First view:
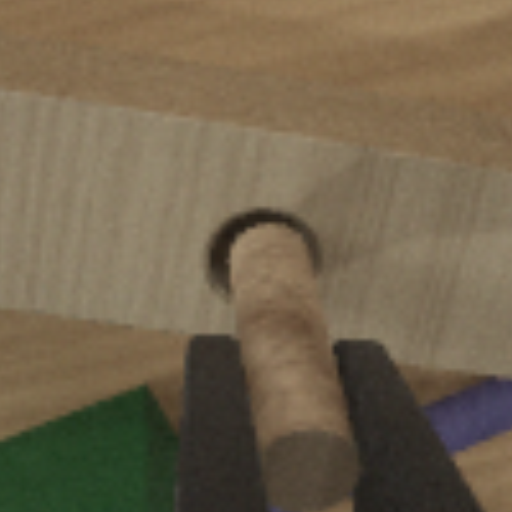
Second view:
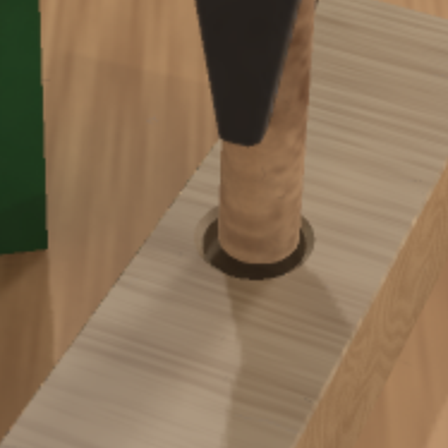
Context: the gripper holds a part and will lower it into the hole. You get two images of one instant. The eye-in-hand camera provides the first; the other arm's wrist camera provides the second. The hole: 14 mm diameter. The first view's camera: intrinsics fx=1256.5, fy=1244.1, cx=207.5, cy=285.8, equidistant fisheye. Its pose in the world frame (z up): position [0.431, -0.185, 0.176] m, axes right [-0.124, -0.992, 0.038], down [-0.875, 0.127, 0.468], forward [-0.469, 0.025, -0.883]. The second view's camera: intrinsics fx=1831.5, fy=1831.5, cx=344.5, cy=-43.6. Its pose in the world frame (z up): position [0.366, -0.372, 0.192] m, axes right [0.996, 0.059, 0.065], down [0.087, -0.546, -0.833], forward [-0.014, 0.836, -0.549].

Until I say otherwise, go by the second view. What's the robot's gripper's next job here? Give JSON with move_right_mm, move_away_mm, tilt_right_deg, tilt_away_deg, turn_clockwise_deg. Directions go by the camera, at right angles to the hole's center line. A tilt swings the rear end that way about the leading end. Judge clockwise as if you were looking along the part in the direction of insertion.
{"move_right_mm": -0.5, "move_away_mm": 0.9, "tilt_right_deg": 0, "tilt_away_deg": 0, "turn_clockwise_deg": 0}
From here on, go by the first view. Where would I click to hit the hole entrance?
[262, 261]
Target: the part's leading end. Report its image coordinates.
[269, 260]
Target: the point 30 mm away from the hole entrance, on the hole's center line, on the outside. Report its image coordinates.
[282, 379]
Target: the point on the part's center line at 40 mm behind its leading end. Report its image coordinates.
[299, 428]
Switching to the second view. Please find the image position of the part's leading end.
[258, 235]
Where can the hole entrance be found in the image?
[254, 237]
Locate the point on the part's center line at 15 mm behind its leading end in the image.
[263, 148]
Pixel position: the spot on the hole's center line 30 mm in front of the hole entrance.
[263, 57]
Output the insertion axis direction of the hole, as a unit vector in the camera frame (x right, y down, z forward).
[-0.06, 0.83, 0.55]
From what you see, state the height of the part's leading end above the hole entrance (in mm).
1.2 mm
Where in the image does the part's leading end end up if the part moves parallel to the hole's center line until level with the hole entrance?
[258, 242]
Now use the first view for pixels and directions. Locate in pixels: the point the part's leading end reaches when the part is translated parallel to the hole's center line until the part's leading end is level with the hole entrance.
[268, 256]
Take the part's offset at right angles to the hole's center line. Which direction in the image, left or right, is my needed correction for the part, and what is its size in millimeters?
Left, 0.9 mm
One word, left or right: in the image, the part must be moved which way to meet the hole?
left
